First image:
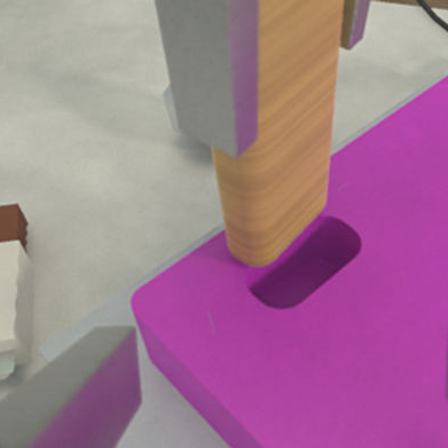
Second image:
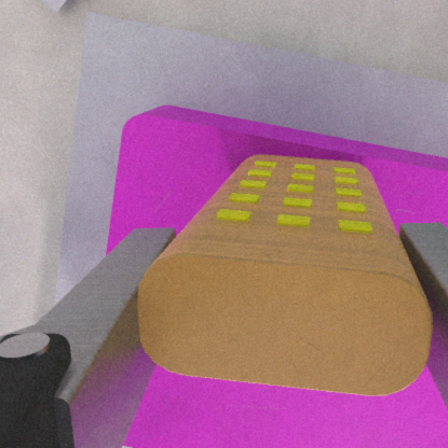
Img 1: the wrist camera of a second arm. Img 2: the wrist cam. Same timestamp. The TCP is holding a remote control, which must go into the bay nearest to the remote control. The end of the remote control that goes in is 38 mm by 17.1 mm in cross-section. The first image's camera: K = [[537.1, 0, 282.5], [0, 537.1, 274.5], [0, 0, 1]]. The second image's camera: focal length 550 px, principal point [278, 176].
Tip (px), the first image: [278, 221]
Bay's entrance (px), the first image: [304, 259]
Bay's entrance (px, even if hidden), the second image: [284, 233]
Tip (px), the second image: [304, 188]
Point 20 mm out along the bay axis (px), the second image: [284, 257]
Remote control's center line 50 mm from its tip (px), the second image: [294, 244]
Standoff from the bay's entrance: 3.3 mm
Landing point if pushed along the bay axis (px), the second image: [304, 185]
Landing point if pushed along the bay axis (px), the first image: [277, 228]
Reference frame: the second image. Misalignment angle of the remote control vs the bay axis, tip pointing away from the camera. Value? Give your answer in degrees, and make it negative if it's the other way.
+1
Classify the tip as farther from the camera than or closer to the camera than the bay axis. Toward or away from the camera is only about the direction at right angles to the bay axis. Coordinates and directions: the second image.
Closer
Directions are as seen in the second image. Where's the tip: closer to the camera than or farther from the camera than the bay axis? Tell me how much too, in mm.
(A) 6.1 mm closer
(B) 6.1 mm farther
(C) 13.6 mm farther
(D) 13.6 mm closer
D
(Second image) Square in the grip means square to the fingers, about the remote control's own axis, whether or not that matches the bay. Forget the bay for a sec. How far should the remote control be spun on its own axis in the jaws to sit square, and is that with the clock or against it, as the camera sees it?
5 degrees against the clock
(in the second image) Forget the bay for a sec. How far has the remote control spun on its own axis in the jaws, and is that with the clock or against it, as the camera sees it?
5 degrees with the clock
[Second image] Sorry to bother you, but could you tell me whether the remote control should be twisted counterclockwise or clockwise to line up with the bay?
Clockwise
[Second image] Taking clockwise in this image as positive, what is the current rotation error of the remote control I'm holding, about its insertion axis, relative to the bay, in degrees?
-7°
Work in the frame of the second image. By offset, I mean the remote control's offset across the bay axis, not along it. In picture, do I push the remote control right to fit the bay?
No
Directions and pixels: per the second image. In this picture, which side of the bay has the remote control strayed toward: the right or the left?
It has strayed toward the right.
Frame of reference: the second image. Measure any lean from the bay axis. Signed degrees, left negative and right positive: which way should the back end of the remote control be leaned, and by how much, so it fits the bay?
+4°
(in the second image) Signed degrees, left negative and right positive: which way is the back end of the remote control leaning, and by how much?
-4°
